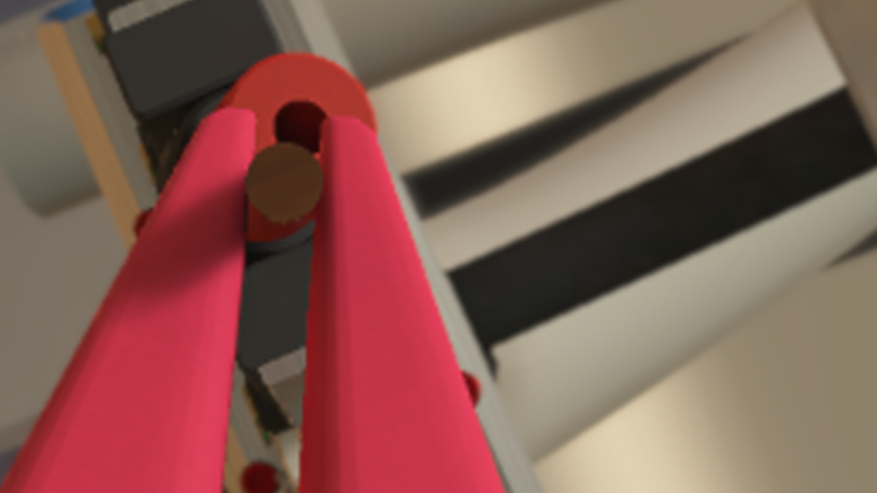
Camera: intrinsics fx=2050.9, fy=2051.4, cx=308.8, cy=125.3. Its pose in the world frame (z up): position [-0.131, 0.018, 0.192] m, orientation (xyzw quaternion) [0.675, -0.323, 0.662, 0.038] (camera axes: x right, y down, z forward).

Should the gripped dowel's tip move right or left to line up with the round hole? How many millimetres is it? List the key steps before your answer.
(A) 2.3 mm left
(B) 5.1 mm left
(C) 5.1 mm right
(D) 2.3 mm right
Tip at [283, 195], round hole at [301, 128]
Gap along the axis ≈ 3.9 mm
Pushed straight in, it lands at [272, 204]
Its miss has a component of 29.5 px left
Scale that way ≈ 12.77 px/mm
Offset = 29.5 / 12.77 = 2.3 mm
=> D

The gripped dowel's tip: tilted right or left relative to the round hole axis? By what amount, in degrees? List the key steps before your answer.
Tip at [283, 195]
30 mm back along its center line: [283, 186]
If it were straight, that would be at [389, 103]
The difference has a component of 101.5 px left
At about 16.2 px/mm, that's 101.5 / 16.2 = 6.3 mm
Its tail end leans asin(6.3 / 30) = 12° that way, so its tip points right
=> 12 deg right

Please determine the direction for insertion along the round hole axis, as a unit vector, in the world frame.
[0.74, -0.54, -0.40]

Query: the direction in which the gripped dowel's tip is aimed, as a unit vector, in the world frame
[0.84, -0.51, -0.15]

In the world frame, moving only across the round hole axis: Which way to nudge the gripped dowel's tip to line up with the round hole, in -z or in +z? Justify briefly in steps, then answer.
Move right ≈ 2.3 mm, along [0.08, -0.52, 0.85]
Move down in the image ≈ -6.1 mm, along [-0.67, -0.66, -0.34]
z: 2.3 × 0.85 + -6.1 × -0.34 = 4.0 mm
=> +z

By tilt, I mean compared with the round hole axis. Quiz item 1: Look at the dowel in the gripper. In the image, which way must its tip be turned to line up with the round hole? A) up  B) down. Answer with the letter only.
B

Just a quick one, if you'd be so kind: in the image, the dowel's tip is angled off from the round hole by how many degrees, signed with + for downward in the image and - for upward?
-10°

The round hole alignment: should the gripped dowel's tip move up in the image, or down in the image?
up

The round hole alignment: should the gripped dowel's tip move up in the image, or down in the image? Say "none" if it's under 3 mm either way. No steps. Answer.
up
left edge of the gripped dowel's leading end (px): [255, 194]
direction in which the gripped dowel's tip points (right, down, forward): [-0.01, 0.05, 1.00]
